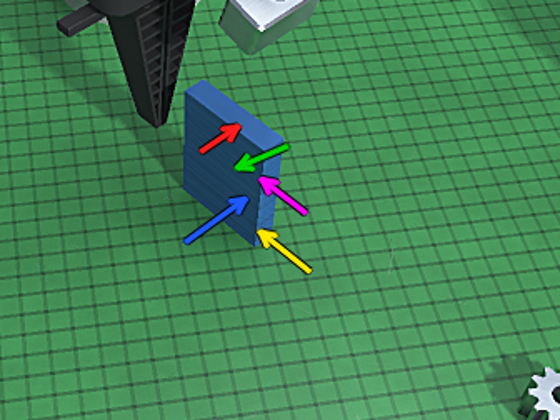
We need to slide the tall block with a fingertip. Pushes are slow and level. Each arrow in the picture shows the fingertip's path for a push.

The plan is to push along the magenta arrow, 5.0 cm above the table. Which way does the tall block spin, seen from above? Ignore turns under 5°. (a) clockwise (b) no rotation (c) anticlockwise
b
